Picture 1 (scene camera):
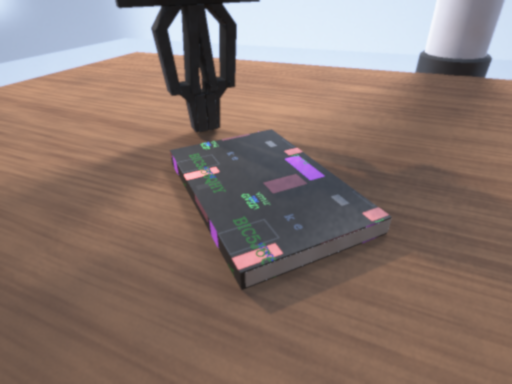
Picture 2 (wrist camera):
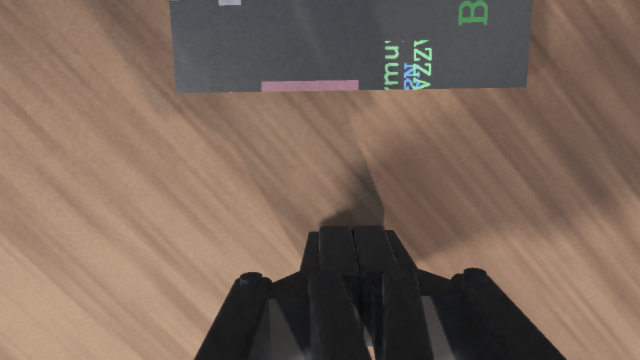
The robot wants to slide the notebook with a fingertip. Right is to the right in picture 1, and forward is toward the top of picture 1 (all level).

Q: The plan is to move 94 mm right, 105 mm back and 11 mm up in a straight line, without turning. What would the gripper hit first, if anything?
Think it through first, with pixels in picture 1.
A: Path of the gripper's tip: (205, 127) to (344, 177)
Height above the table: 4 mm to 15 mm
After 37 mm, a finger hits the notebook at (244, 134).
Answer: The notebook
